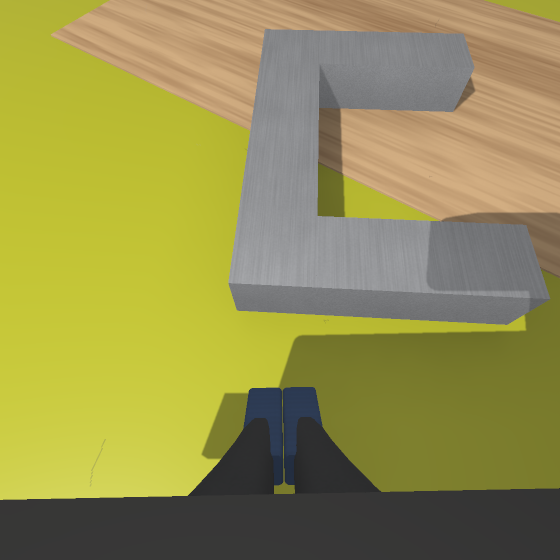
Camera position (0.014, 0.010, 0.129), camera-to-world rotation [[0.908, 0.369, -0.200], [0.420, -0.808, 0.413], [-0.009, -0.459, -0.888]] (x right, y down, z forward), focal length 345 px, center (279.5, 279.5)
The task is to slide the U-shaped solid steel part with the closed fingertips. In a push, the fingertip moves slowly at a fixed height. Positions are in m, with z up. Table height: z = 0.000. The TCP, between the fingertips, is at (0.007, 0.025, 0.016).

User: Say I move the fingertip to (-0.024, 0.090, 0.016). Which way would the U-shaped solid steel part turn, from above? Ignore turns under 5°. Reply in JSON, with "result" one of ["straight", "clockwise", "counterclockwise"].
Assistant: {"result": "clockwise"}

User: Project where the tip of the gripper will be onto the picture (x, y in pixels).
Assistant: (281, 215)

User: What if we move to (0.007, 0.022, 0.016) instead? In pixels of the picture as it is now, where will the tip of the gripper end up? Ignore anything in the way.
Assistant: (278, 408)
